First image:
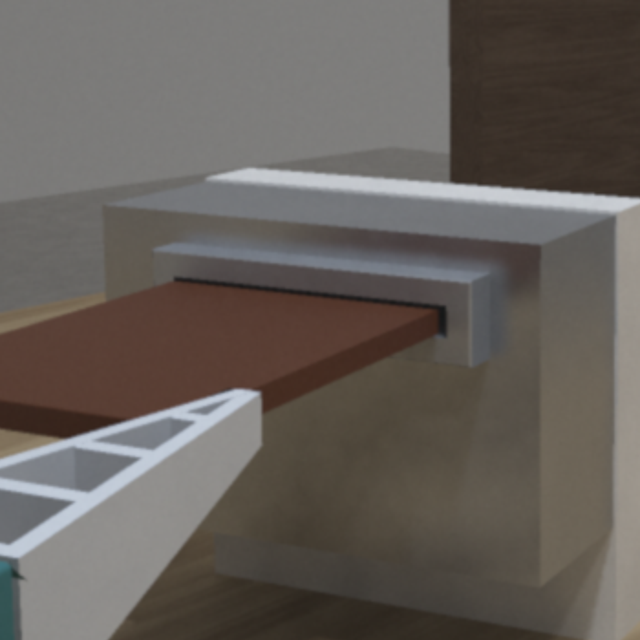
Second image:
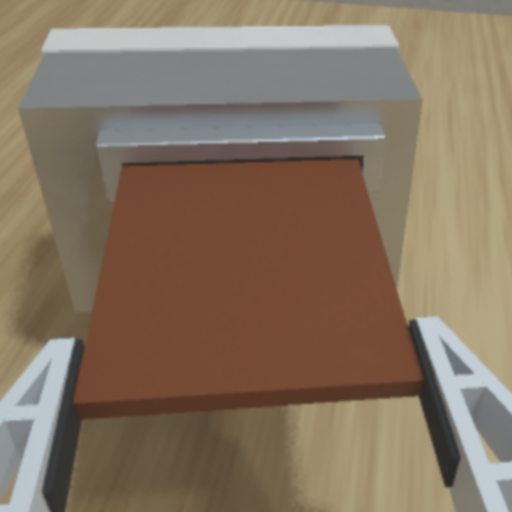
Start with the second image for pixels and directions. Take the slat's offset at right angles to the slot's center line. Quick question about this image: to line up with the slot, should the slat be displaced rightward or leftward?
It should be displaced rightward.
